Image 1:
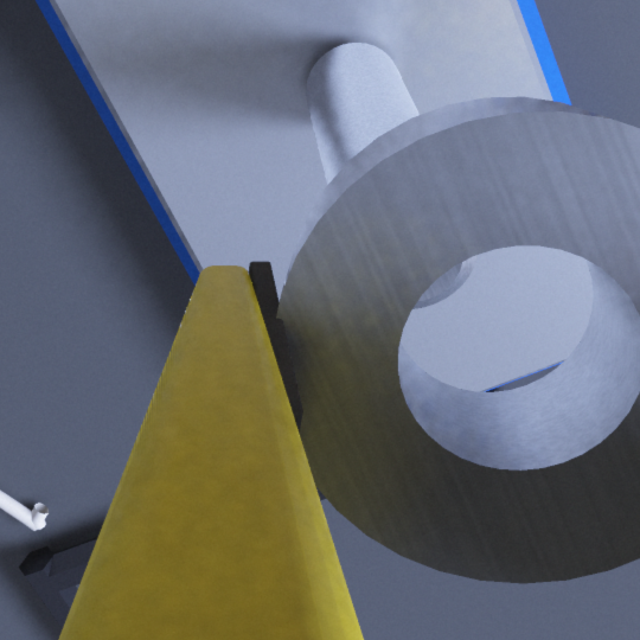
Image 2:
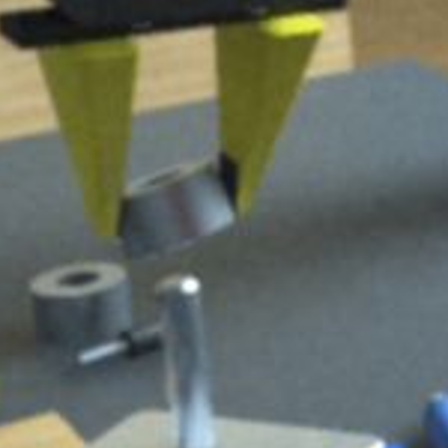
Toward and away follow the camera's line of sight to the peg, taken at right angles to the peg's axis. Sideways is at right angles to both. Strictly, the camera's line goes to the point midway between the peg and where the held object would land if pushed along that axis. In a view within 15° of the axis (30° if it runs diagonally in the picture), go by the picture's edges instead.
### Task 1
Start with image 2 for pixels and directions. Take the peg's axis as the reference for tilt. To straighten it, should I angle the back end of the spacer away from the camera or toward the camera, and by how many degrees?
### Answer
Toward the camera, 10 degrees
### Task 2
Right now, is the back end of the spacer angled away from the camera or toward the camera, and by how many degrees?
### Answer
Away from the camera, 10 degrees
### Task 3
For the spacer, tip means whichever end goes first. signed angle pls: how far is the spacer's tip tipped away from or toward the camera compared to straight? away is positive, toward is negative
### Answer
-10°
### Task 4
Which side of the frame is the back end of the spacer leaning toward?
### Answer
Left
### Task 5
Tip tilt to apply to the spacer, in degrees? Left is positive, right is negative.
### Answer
+14°
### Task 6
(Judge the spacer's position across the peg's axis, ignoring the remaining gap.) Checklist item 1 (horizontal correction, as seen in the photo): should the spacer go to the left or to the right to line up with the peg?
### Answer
Left
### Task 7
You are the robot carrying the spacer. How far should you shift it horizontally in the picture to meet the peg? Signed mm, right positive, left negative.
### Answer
-3 mm
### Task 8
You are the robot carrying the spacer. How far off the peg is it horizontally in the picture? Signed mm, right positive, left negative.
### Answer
+3 mm
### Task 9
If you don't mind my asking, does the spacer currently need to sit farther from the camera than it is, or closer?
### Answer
closer
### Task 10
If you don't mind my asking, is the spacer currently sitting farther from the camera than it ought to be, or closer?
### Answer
farther
